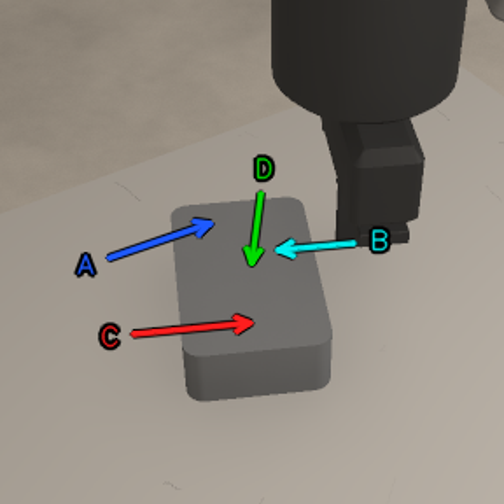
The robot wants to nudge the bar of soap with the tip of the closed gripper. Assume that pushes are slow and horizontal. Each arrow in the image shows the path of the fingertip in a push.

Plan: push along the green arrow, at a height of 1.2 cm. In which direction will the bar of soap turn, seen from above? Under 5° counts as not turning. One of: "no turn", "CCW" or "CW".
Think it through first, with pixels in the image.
The push goes from [261, 193] to [251, 263].
In the image, it goes mostly down.
The center of mass is at [247, 293].
The push's line passes through the center of mass.
Pushing down, through the center of mass, slides it with almost no turn.
Answer: no turn
